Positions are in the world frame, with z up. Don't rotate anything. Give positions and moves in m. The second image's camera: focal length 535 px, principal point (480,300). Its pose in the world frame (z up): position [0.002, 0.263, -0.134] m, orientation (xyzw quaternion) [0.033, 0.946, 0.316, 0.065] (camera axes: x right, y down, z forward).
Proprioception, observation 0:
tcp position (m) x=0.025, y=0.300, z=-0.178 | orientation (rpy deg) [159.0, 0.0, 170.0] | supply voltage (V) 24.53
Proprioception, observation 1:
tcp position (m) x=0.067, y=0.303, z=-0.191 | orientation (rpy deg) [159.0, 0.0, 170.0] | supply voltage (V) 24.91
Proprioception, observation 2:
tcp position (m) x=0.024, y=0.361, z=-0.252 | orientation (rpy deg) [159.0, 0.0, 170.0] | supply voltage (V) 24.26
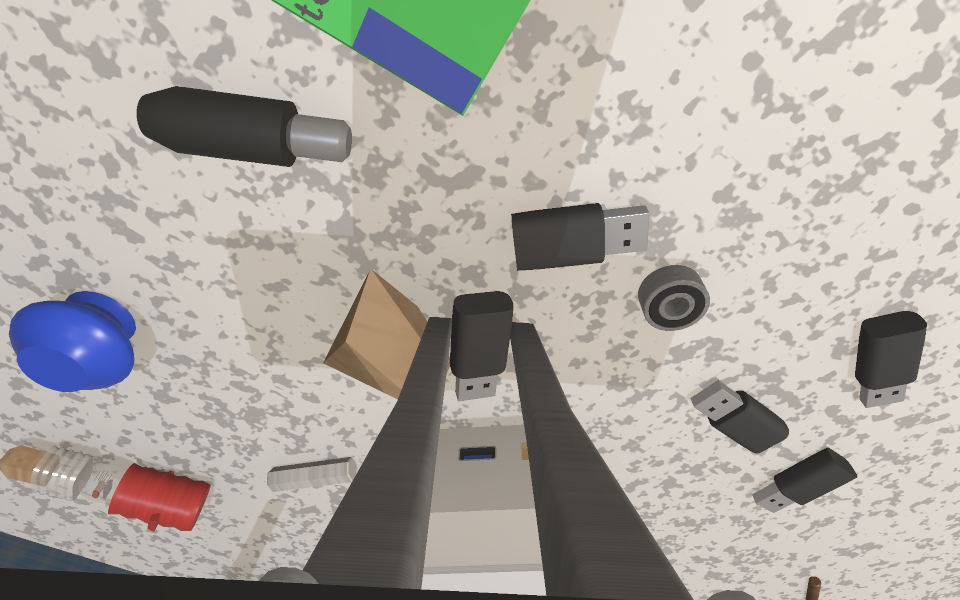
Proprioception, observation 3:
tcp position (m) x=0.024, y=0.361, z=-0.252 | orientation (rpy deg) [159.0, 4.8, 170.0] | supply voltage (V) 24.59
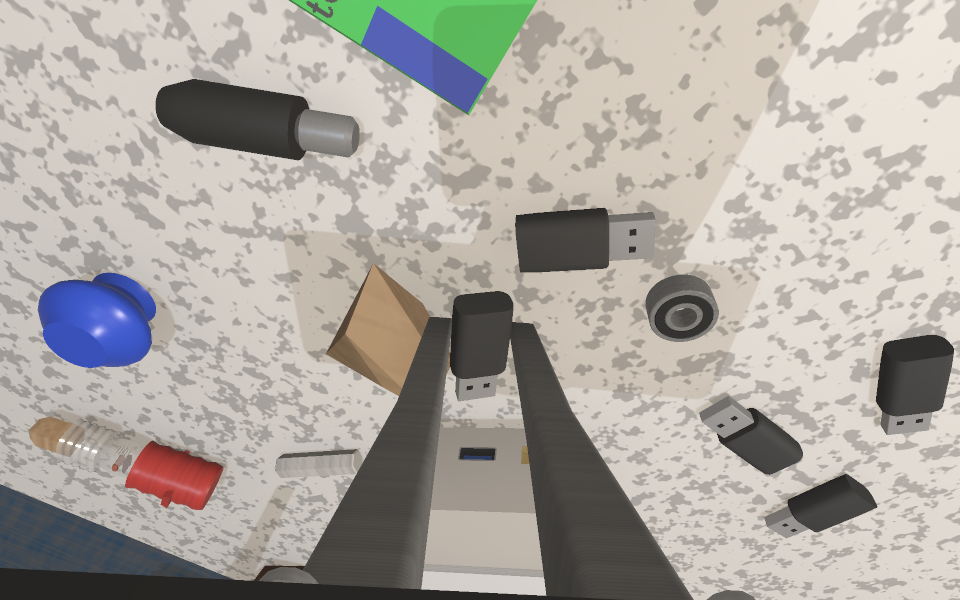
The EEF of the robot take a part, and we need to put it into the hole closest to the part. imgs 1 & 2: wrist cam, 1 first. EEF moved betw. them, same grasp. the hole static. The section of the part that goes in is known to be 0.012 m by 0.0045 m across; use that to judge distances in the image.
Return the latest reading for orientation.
[159.0, 4.8, 170.0]
